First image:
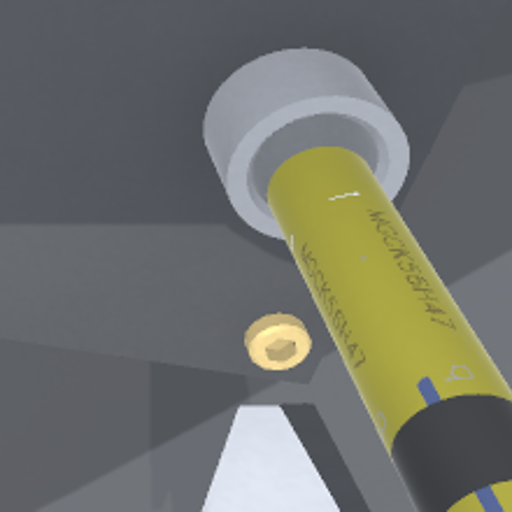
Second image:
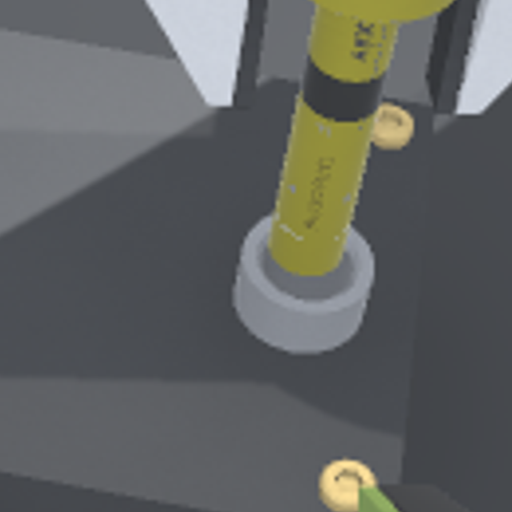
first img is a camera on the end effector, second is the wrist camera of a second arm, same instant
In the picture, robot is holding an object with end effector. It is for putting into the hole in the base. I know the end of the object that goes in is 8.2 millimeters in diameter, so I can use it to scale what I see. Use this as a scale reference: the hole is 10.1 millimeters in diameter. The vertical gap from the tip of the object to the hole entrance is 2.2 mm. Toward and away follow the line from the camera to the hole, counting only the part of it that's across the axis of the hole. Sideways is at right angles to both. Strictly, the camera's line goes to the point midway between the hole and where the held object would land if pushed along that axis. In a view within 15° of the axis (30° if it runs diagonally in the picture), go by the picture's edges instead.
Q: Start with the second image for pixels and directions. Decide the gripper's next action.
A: It's lined up and straight, so push it straight in.
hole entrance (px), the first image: [317, 171]
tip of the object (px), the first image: [319, 188]
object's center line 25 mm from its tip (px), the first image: [470, 460]
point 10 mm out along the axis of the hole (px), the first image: [366, 257]
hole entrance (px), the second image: [308, 260]
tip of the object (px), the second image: [305, 246]
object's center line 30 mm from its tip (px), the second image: [350, 47]
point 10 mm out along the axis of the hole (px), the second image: [323, 199]
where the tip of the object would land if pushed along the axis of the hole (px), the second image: [302, 259]
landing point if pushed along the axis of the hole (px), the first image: [309, 170]
